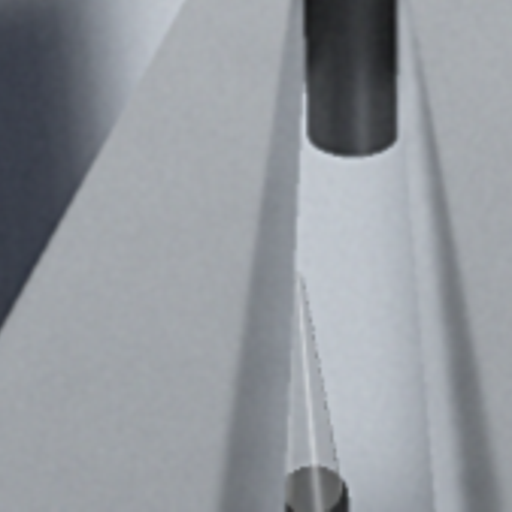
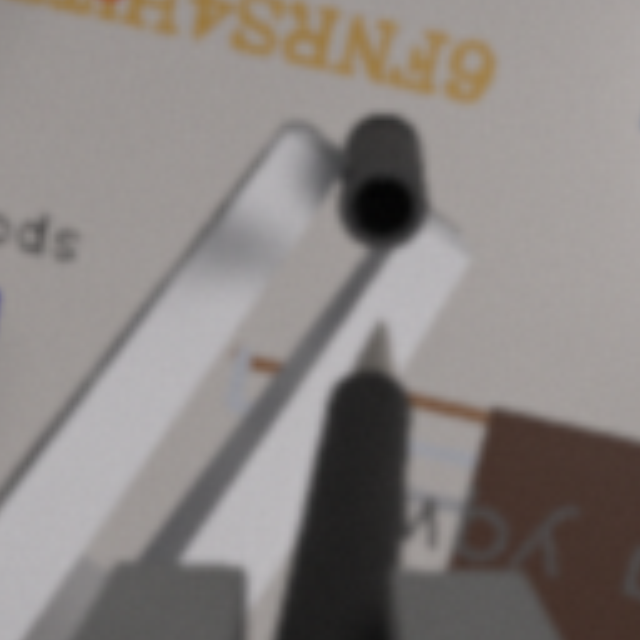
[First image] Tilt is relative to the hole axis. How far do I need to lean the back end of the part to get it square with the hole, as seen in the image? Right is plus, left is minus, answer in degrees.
-2.0°
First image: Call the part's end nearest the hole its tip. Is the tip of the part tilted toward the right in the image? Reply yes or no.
no
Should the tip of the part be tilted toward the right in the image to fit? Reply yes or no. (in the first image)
yes
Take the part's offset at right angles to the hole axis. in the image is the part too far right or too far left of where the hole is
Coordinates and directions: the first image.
too far left
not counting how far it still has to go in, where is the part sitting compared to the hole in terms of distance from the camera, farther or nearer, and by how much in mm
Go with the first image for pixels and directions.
nearer, 7.5 mm
